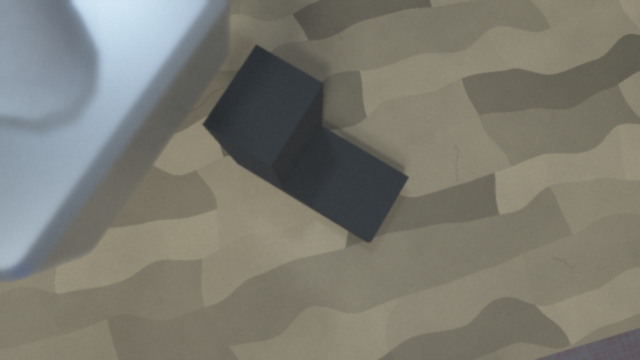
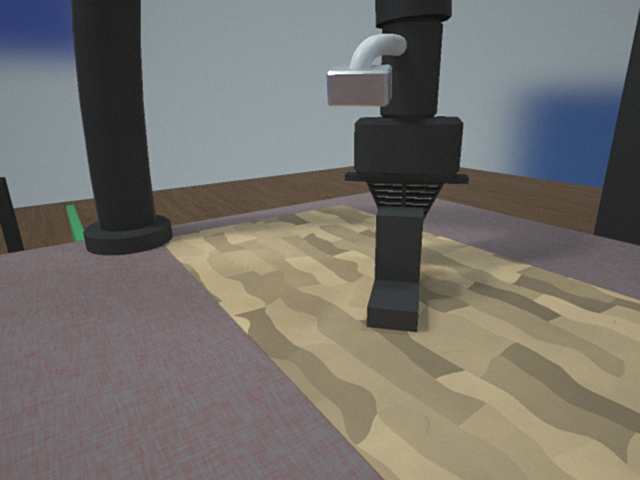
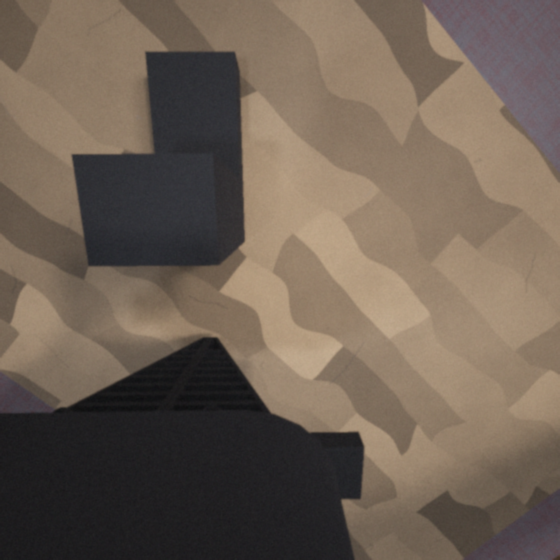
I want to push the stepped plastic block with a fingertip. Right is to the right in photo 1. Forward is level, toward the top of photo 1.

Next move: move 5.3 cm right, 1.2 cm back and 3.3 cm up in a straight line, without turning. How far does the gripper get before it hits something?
About 5.4 cm
